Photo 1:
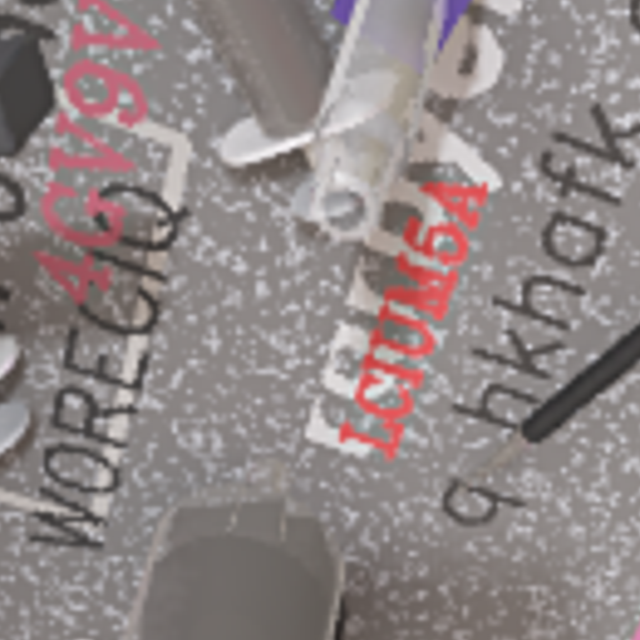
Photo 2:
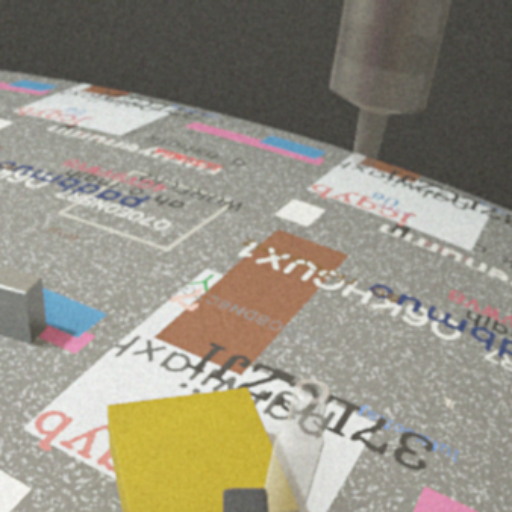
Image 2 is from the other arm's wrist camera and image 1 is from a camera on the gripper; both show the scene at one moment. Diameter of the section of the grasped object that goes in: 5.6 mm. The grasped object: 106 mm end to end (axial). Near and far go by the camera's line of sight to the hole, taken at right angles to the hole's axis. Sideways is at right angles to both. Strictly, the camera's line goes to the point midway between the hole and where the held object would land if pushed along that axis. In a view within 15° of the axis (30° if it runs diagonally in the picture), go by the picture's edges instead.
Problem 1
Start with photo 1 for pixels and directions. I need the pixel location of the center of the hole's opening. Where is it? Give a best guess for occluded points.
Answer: [344, 209]
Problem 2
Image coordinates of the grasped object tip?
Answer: [271, 475]
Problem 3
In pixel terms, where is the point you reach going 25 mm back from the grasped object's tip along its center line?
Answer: [235, 620]
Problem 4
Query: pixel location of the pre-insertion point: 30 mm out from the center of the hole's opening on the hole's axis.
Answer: [312, 323]
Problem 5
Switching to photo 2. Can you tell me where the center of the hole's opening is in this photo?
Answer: [312, 390]
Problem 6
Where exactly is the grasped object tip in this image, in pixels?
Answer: [362, 164]
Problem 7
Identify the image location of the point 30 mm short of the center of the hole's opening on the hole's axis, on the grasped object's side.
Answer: [335, 295]
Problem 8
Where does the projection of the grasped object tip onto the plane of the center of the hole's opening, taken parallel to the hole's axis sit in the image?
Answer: [310, 388]
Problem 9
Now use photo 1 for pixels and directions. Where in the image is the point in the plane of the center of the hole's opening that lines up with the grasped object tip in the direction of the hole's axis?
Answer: [347, 205]
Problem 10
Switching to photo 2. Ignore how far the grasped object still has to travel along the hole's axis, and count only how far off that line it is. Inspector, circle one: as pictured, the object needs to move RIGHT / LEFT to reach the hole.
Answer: Right
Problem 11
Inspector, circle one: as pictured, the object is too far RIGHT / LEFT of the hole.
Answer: Left
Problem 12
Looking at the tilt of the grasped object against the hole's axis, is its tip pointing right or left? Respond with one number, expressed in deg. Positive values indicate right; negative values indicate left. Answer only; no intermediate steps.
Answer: 0
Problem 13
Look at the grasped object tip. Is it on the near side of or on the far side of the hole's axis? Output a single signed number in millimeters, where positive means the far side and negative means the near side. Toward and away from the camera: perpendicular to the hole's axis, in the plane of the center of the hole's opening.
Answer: 0.4
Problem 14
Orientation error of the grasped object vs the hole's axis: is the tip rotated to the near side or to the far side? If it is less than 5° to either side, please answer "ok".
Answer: ok
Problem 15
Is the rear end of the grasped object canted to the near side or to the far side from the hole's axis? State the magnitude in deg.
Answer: far side, 1°
